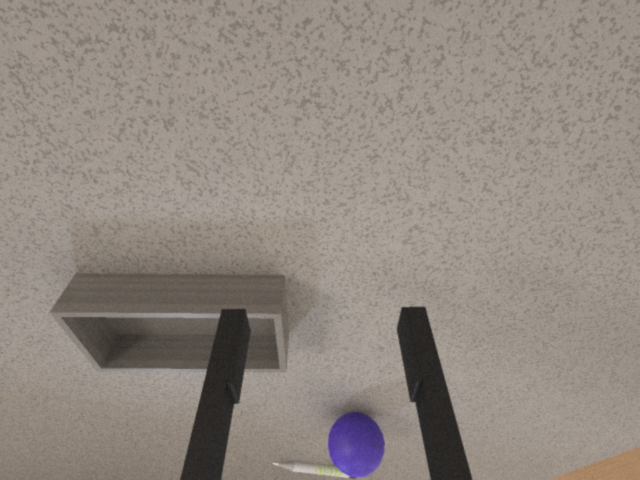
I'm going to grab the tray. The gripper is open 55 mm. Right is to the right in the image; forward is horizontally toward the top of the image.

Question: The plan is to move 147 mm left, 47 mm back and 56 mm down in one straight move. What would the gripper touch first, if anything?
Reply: The tray

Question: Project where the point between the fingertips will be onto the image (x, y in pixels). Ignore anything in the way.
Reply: (62, 286)
